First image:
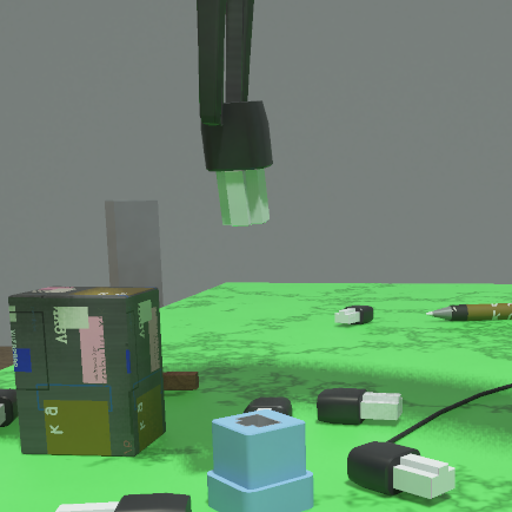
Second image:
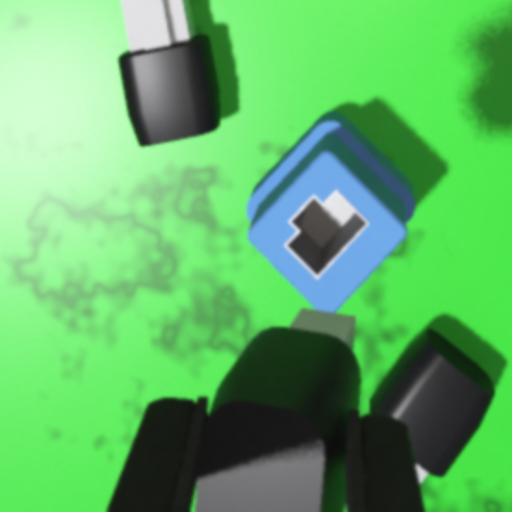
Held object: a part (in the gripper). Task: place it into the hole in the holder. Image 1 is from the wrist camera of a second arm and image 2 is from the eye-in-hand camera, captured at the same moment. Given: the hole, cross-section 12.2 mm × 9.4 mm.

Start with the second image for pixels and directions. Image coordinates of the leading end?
(324, 363)

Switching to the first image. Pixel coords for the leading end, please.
(246, 222)

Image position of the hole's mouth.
(258, 420)

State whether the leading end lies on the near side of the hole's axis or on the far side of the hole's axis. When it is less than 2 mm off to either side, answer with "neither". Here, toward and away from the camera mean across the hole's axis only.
Far side

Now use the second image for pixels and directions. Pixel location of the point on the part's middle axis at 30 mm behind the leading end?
(264, 484)

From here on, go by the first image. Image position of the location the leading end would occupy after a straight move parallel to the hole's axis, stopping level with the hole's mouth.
(253, 418)

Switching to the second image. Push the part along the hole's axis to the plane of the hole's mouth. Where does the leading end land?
(340, 221)

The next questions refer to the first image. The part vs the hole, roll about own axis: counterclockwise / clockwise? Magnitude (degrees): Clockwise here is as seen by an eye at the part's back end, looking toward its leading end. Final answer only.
Counterclockwise, 39°

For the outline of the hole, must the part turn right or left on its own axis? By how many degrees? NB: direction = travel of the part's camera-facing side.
Left, 39°

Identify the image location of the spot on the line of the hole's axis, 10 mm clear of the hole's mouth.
(257, 387)

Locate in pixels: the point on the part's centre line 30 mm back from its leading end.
(233, 111)

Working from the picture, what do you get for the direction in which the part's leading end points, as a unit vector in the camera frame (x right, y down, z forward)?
[0.06, 0.95, 0.31]

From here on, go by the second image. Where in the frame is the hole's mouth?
(326, 234)

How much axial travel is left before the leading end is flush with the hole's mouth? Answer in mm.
56.6 mm

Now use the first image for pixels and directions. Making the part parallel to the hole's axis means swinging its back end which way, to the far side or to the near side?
Far side

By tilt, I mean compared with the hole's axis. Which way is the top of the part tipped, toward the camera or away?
toward
